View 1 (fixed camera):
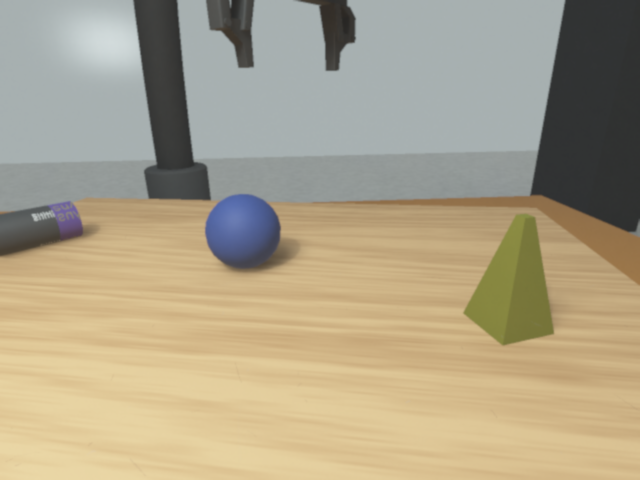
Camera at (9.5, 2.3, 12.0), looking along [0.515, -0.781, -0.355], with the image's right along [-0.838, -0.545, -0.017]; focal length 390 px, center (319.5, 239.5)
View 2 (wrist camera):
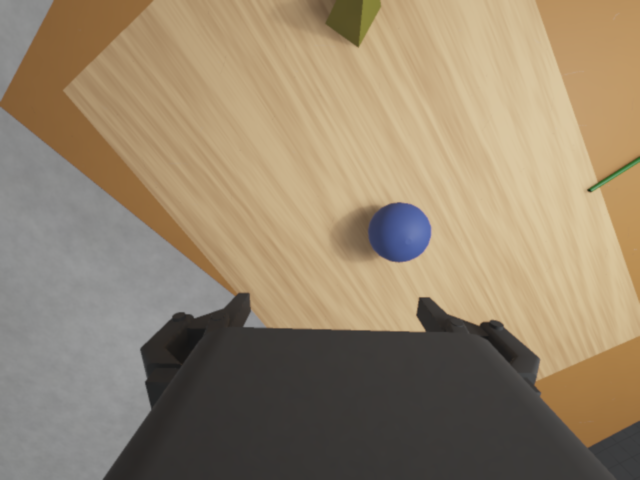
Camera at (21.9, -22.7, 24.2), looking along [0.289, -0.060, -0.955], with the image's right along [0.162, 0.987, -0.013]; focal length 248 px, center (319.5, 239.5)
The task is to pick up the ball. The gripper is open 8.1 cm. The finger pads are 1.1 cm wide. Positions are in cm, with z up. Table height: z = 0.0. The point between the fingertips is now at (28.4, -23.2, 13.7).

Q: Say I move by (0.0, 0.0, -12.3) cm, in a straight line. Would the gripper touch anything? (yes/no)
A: yes

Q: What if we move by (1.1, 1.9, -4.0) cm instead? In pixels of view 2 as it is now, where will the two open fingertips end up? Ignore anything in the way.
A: (299, 280) and (424, 283)

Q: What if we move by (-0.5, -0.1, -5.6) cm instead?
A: (270, 253) and (386, 256)

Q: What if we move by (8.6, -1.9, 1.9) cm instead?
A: (244, 471) and (400, 476)

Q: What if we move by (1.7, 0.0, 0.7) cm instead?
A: (255, 340) and (424, 344)

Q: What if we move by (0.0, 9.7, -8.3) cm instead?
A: (401, 228) and (505, 231)

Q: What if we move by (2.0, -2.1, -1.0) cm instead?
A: (227, 329) and (374, 332)

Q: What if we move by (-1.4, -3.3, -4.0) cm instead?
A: (212, 256) and (340, 259)

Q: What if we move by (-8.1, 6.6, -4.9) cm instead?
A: (352, 116) and (496, 118)
